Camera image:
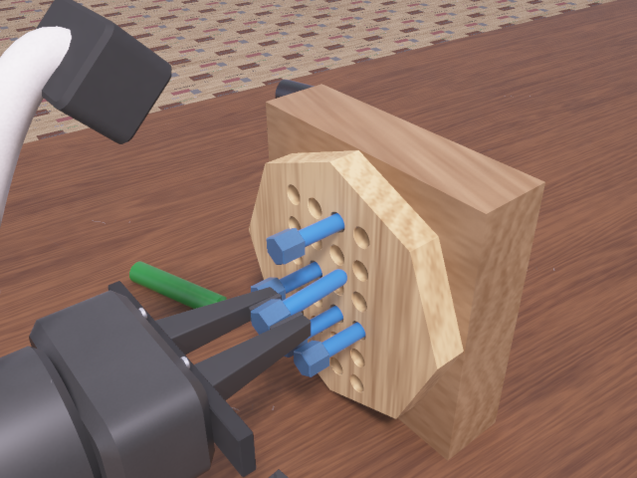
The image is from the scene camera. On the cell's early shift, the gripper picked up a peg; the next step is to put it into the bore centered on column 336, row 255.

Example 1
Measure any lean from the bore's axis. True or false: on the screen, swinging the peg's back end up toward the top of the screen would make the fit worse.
False

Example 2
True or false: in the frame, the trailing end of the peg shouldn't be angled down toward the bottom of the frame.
True

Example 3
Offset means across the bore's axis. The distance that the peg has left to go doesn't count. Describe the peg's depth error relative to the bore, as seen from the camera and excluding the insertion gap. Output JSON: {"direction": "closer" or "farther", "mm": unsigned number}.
{"direction": "closer", "mm": 9}

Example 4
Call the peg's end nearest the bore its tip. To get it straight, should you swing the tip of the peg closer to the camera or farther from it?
closer

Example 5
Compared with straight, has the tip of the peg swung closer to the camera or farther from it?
farther

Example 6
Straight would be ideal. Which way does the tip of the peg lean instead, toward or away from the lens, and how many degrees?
Away from the lens, 2°

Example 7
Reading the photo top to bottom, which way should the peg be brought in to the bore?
Toward the top

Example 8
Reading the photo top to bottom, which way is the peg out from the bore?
Toward the bottom
